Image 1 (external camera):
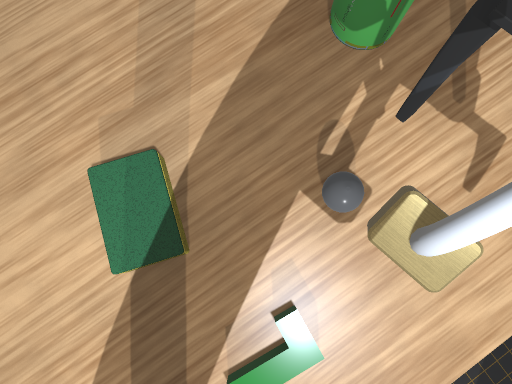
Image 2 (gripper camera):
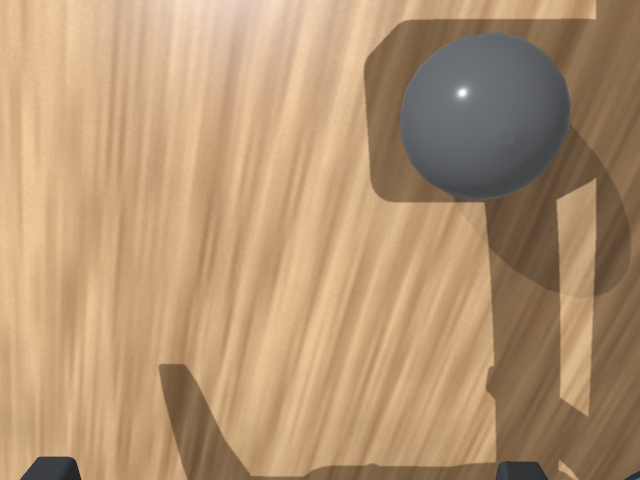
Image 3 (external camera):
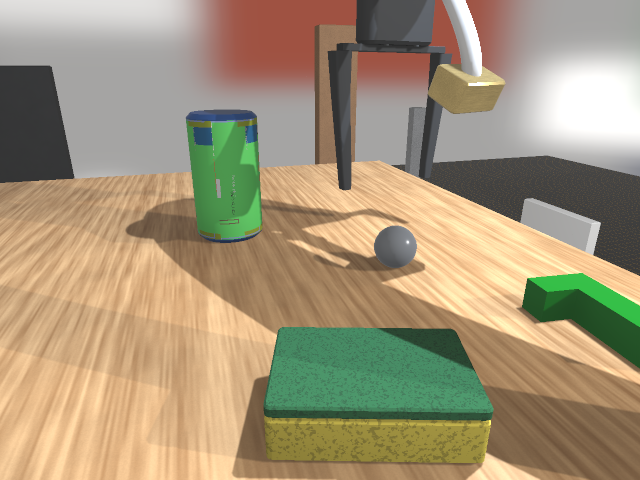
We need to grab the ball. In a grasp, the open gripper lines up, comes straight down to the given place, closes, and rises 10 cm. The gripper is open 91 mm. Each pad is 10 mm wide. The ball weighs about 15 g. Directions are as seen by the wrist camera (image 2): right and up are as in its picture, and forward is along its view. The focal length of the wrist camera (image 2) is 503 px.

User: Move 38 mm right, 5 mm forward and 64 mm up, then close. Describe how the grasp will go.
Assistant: It slips out as the fingers close.
